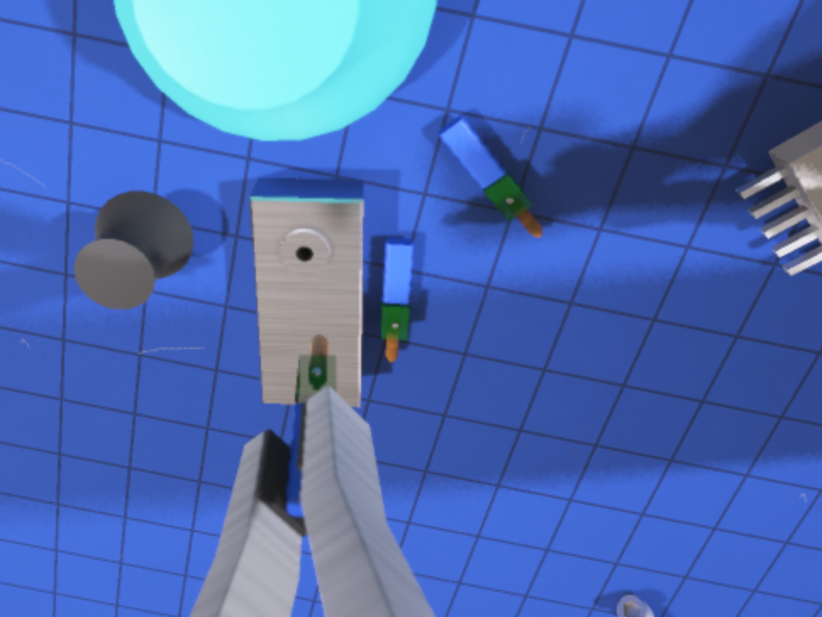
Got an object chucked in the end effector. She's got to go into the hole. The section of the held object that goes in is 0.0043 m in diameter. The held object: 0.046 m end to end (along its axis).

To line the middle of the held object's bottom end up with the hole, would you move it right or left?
Left

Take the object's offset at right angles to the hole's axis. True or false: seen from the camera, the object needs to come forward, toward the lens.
True

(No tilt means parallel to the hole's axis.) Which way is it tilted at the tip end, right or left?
left

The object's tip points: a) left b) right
a
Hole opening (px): (304, 254)
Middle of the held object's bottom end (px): (319, 337)
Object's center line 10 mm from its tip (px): (318, 364)
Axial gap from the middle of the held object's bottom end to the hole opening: 26.6 mm
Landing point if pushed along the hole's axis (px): (327, 276)
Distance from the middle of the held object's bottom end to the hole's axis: 10.1 mm
